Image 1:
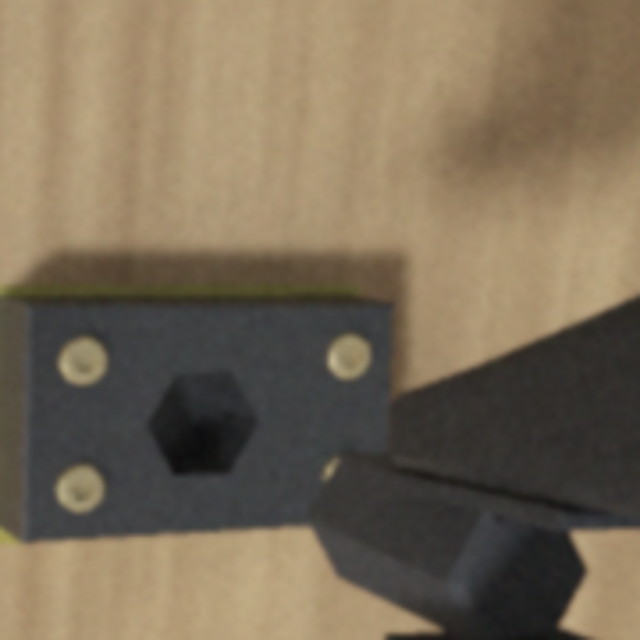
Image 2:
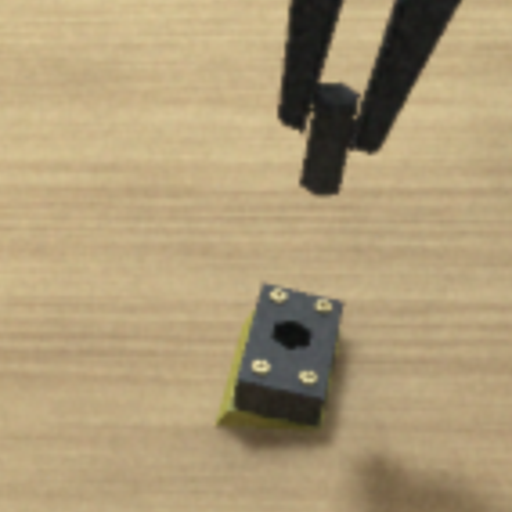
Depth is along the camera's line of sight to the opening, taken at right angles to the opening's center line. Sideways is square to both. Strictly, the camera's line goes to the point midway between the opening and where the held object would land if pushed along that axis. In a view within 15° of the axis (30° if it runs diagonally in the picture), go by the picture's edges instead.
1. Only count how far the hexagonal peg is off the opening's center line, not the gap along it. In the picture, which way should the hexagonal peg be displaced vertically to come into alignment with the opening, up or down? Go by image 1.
Up

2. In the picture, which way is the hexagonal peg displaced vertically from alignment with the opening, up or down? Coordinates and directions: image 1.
Down

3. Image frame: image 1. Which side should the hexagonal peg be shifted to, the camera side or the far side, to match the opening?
The far side, 3.3 mm.

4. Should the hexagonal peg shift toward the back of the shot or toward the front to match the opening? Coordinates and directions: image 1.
Toward the back

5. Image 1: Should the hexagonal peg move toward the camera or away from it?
away
